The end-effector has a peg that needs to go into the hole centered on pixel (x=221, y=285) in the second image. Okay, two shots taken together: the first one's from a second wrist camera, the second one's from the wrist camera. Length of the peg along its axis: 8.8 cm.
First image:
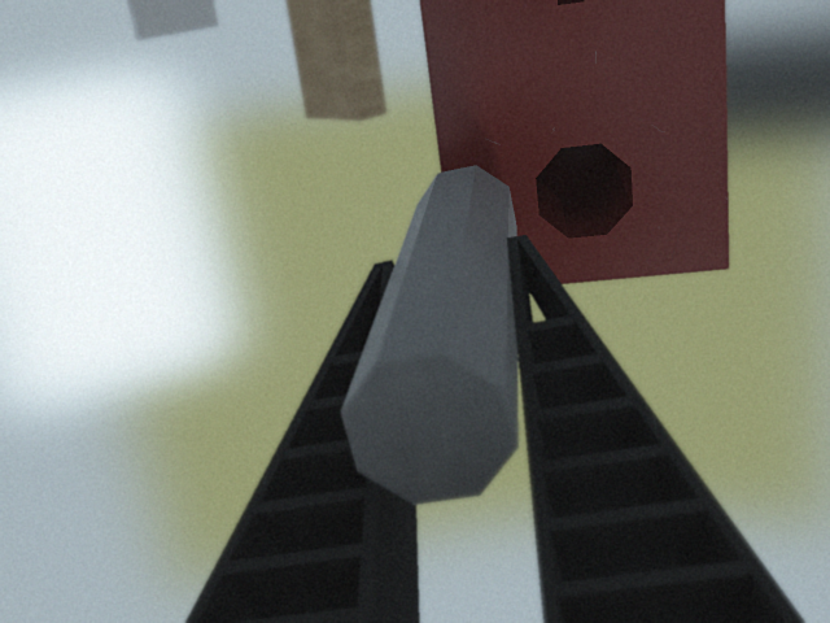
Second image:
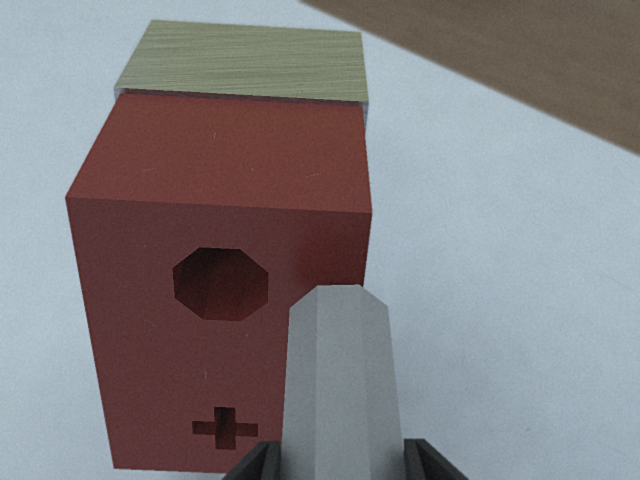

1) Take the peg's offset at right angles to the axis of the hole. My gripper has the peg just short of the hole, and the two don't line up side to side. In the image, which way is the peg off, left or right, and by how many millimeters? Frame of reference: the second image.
Right, 23.5 mm

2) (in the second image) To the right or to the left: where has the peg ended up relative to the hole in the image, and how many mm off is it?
To the right, 23.5 mm
